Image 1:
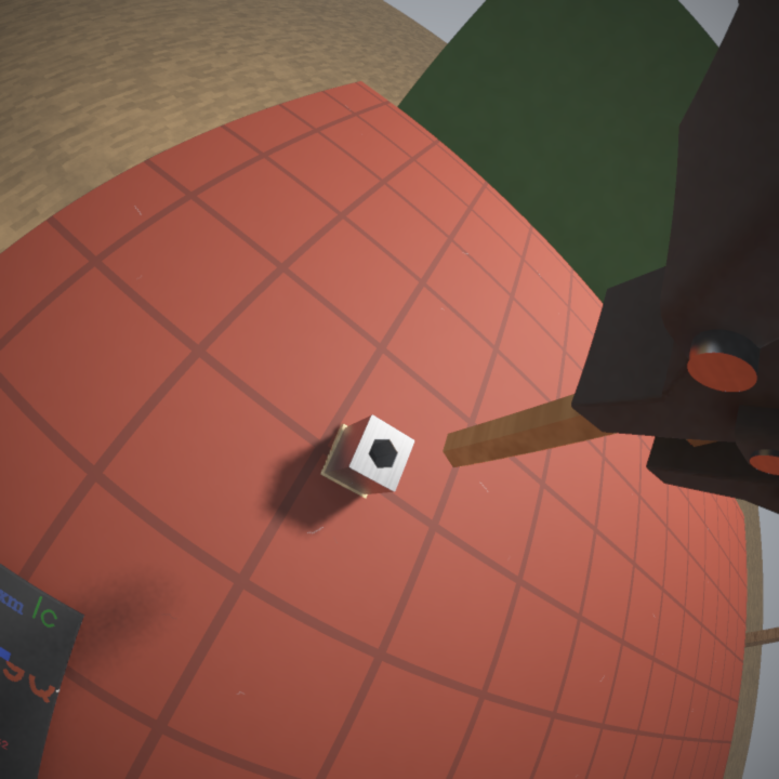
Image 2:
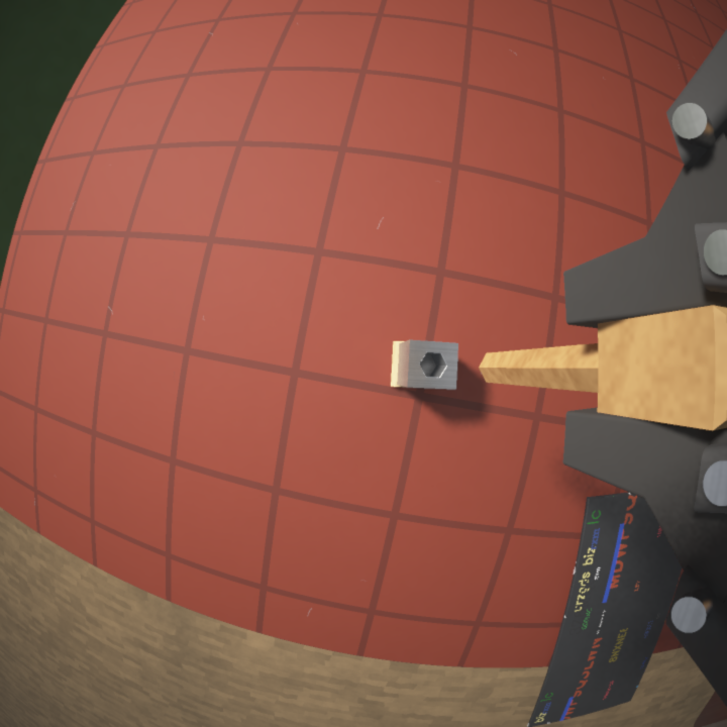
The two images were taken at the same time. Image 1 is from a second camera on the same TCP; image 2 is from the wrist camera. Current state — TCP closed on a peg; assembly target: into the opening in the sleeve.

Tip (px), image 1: (458, 449)
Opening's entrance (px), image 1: (383, 453)
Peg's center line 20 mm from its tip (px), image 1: (525, 432)
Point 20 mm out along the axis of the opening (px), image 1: (419, 443)
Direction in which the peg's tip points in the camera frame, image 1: [-0.48, 0.26, 0.84]
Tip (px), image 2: (493, 367)
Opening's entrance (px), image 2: (433, 364)
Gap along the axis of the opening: 39.8 mm
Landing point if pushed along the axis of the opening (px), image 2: (448, 367)
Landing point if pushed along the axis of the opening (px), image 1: (375, 468)
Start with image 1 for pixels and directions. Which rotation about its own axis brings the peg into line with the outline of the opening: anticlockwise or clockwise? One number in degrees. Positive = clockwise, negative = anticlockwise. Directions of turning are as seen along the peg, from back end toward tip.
2.9
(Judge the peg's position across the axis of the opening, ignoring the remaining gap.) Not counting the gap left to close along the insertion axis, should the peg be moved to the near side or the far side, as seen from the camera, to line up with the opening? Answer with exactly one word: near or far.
far
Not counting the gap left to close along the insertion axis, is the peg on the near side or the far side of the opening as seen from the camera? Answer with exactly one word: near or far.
near
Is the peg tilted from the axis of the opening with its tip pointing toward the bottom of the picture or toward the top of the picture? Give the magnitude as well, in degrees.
0.0 degrees
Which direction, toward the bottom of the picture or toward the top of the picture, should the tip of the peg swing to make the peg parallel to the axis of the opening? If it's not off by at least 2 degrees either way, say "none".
none
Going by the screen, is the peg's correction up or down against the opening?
The correction is up on the screen.
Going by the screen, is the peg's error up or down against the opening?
The error is down on the screen.
